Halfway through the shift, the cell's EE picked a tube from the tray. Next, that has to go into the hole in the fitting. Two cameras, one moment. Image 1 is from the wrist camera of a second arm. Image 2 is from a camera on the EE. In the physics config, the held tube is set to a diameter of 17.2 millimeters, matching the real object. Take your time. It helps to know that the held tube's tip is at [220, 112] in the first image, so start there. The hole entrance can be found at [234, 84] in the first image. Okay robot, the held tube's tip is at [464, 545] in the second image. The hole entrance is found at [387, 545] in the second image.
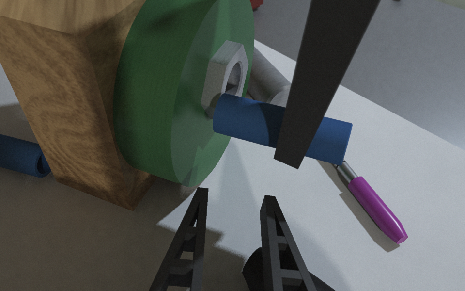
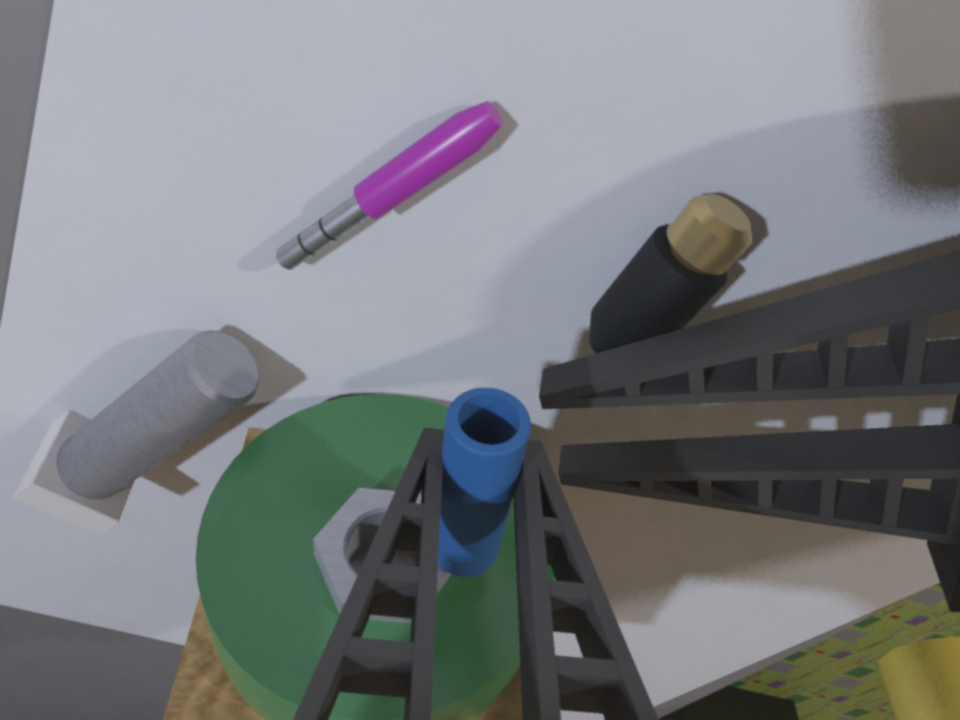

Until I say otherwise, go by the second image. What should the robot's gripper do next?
Move the tube 19.3 mm left and 2.6 mm towards the camera. Then slide it straight in.
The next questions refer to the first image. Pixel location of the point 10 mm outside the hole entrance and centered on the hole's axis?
[254, 90]
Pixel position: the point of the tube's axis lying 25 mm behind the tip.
[277, 127]
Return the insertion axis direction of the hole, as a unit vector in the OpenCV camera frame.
[-0.92, -0.29, 0.26]
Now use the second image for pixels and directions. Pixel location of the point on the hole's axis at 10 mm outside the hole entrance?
[389, 525]
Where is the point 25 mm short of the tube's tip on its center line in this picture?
[474, 493]
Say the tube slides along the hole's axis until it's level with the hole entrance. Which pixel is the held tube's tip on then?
[464, 548]
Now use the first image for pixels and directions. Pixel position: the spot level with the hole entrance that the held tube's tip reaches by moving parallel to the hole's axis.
[216, 111]
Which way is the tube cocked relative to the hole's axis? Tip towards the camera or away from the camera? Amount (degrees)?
0°
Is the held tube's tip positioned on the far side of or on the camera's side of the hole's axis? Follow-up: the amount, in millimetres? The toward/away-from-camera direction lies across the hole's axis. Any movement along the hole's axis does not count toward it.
14.1 mm to the camera's side
